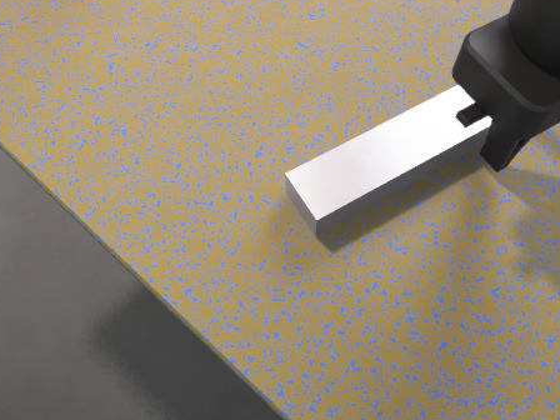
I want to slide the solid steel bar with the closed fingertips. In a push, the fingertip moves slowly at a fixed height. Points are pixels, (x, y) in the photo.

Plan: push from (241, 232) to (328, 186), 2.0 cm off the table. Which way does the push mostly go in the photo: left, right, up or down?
right

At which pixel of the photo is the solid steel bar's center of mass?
(403, 150)

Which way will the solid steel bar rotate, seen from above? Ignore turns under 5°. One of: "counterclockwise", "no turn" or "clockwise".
no turn
